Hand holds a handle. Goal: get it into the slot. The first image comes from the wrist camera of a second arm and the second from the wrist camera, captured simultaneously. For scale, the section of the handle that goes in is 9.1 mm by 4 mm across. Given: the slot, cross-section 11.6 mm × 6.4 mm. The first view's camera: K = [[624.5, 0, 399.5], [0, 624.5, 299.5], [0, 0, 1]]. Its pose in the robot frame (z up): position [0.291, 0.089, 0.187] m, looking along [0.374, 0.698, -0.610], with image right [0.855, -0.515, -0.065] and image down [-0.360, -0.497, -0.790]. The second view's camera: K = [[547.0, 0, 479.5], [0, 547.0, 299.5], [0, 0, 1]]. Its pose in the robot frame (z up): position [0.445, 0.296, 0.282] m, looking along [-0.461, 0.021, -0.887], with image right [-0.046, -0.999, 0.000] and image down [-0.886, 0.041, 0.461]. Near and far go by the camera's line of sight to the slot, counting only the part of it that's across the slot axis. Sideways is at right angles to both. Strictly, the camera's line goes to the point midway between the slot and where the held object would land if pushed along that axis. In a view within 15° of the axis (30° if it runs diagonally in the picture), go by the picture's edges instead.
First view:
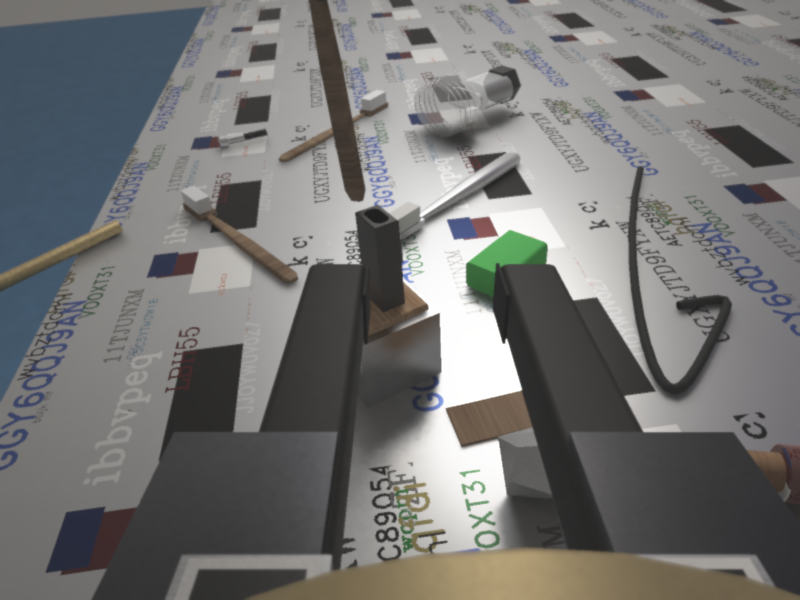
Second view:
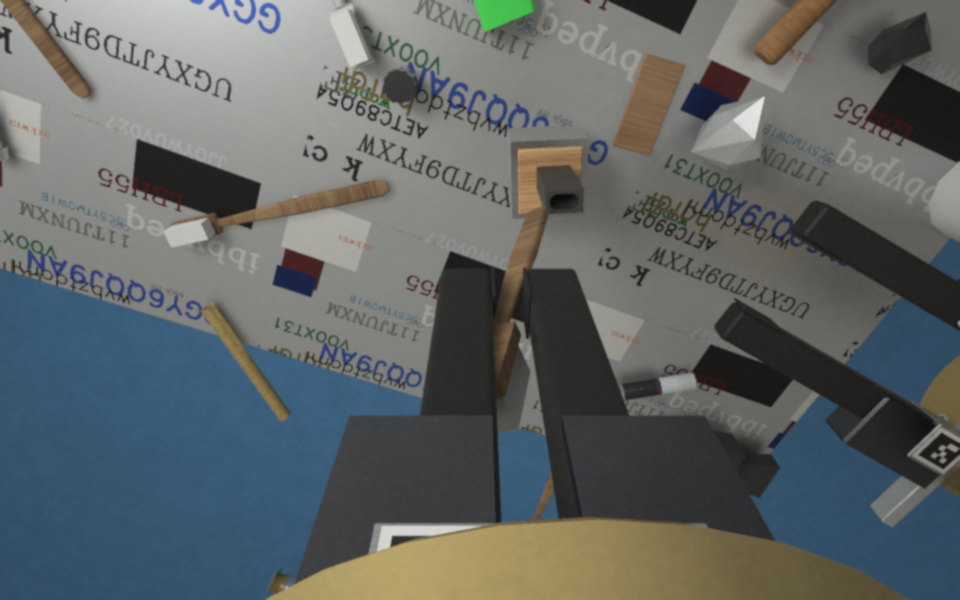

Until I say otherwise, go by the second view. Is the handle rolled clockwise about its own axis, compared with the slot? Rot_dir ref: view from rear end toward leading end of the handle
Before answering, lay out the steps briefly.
Across its leading end, its midline runs from [532, 212] to [545, 207]
Matched to the slot, that would run from [532, 210] to [546, 210]
So it's rolled about 22° anticlockwise
Answer: No
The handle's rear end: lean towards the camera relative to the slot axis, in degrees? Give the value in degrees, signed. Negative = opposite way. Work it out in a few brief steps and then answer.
Leading end at [539, 210]
50 mm back along its center line: [522, 259]
If it were straight, that would be at [554, 261]
The difference has a component of 11.9 px nearer to the camera
At about 2.95 px/mm, that's 11.9 / 2.95 = 4.0 mm
Its rear end leans asin(4.0 / 50) = 5° that way, so its leading end points further from the camera
Answer: 5
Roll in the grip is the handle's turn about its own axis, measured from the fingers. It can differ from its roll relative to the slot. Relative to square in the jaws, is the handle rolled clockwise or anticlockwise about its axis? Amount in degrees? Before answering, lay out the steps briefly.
Across its leading end, its midline runs from [532, 212] to [545, 207]
Square in the fingers, that would run from [532, 209] to [546, 210]
So it's rolled about 24° anticlockwise
Answer: Anticlockwise, 24°
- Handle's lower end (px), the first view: [357, 200]
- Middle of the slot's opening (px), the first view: [376, 215]
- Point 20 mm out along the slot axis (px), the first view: [371, 164]
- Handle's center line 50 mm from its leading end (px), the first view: [329, 57]
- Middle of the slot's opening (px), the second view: [564, 201]
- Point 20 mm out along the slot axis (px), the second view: [571, 218]
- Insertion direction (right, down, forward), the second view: [0.00, -0.46, 0.89]
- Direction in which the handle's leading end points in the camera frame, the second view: [0.20, -0.45, 0.87]
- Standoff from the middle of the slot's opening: 2.7 mm
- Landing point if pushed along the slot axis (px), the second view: [538, 208]
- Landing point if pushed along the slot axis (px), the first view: [357, 206]
